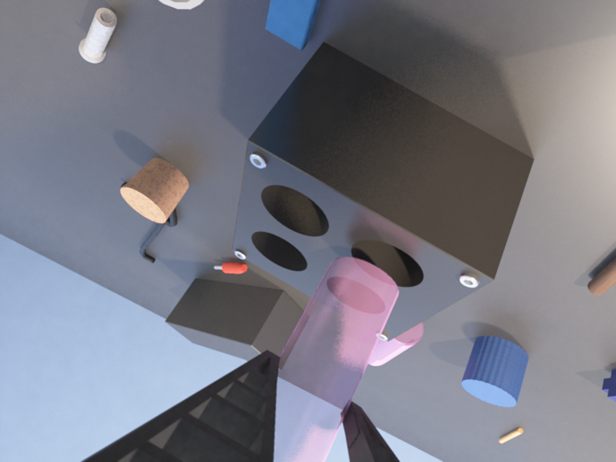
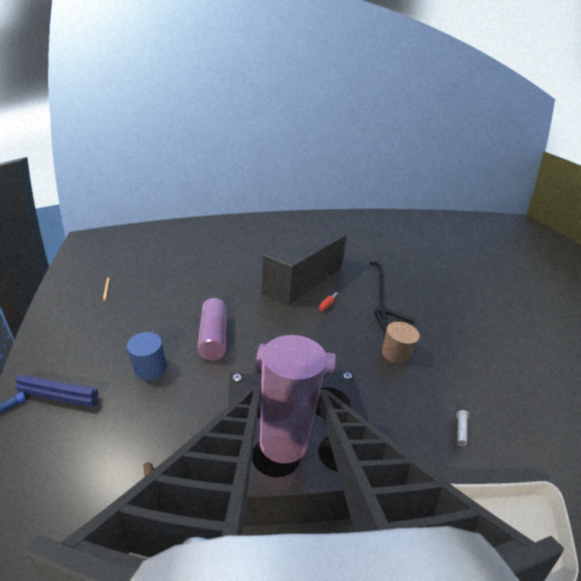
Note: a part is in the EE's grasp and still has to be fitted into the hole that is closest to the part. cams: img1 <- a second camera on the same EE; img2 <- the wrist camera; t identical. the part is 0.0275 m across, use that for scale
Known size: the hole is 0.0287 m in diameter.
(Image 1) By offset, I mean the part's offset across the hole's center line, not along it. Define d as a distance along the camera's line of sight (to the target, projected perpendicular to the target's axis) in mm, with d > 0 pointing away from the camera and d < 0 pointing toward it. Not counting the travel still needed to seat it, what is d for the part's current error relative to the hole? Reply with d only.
4
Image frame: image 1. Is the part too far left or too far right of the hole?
left
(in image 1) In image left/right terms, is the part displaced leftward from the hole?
Yes
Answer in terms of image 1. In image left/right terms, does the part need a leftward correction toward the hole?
No
